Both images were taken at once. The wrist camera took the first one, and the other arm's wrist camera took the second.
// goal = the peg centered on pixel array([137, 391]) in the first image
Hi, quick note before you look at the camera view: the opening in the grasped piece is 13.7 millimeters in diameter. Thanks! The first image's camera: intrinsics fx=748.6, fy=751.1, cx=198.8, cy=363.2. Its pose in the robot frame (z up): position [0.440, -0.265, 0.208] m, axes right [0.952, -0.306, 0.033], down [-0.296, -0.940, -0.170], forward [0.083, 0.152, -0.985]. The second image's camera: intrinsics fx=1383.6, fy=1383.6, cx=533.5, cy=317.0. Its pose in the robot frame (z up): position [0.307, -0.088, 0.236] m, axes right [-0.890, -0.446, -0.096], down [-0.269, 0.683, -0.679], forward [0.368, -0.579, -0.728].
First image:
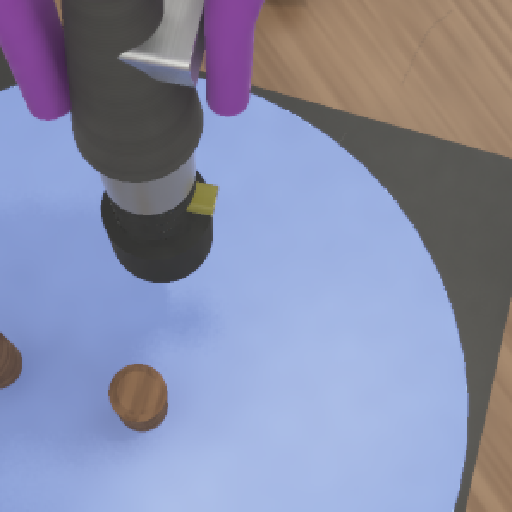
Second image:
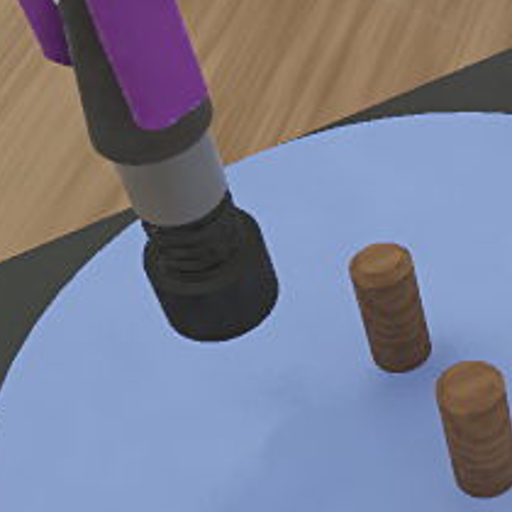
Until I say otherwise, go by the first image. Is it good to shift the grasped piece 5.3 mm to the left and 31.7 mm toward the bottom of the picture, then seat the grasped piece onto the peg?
Not yet. Tilt the grasped piece's back end 3.9° to the right and 2.5° toward the bottom of the picture, pivoting on its leading end. Then make that move, and guide it straight on.
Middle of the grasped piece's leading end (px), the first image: [162, 234]
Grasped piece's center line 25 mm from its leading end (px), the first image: [150, 180]
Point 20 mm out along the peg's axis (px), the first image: [132, 377]
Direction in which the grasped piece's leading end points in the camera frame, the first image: [0.04, 0.21, 0.98]
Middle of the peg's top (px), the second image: [378, 257]
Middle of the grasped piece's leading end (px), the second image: [222, 297]
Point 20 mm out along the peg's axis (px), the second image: [359, 182]
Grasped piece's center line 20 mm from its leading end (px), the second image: [193, 225]
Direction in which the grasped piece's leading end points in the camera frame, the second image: [0.08, 0.62, 0.78]
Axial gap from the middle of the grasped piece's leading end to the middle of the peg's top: 10.7 mm
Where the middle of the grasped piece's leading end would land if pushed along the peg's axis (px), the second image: [236, 336]
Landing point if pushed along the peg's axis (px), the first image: [163, 250]
